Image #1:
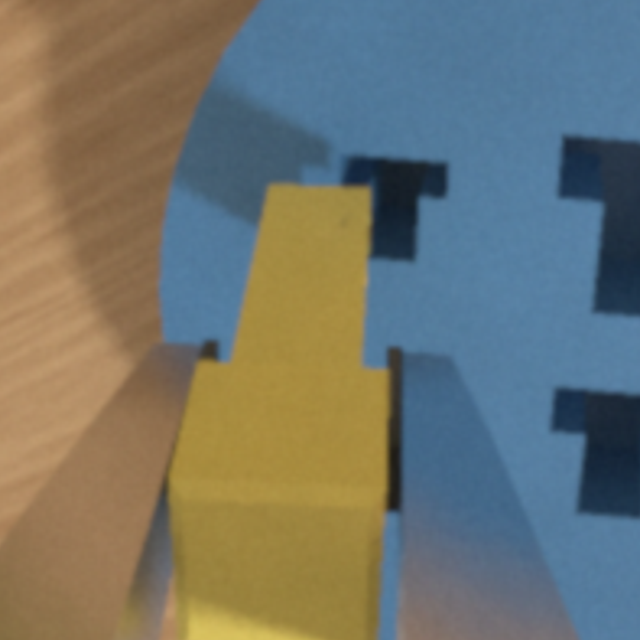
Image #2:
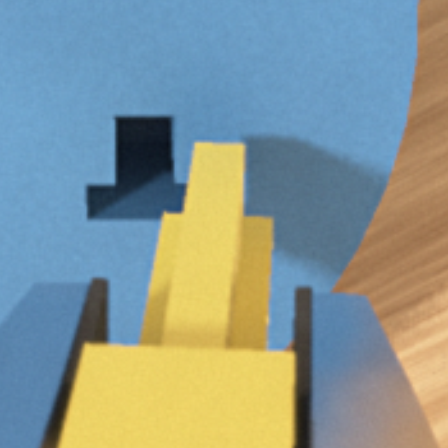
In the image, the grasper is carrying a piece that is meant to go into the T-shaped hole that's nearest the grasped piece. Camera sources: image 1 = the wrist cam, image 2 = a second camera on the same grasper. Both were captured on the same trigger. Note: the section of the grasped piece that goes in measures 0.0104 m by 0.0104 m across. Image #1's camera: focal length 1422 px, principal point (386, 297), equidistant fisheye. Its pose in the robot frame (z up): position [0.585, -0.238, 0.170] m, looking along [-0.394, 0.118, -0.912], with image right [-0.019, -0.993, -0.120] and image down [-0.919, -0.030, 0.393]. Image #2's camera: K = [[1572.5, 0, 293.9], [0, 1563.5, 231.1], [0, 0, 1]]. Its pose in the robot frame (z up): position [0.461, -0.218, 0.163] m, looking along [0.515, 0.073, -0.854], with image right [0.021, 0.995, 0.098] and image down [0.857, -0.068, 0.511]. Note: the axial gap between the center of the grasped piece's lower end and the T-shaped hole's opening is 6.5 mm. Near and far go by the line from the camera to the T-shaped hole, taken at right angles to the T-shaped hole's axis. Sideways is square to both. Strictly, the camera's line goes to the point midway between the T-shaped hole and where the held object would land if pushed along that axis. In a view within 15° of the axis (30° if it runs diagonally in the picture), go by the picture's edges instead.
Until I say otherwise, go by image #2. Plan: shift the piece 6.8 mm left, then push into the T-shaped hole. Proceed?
No. Swing the piece's back end 6° right and 4° to the far side, pivoting on its tip. Then make that move, and guide it straight in.
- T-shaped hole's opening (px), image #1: (391, 209)
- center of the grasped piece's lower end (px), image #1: (319, 232)
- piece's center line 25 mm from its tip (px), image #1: (303, 351)
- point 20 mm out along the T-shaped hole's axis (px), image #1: (367, 282)
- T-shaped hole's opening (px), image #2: (145, 168)
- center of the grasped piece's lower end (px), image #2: (218, 193)
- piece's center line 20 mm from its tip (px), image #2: (205, 297)
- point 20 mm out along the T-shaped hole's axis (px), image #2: (149, 277)
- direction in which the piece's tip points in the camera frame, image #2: [0.01, -0.46, 0.89]
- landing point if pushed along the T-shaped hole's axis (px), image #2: (215, 161)
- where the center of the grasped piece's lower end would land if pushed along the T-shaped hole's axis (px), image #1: (328, 211)
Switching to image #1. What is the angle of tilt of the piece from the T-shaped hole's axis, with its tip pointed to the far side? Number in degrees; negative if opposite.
-1
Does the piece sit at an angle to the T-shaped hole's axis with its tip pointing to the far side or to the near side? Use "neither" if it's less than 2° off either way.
neither
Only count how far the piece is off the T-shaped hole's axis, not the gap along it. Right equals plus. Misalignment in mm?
-6.2 mm
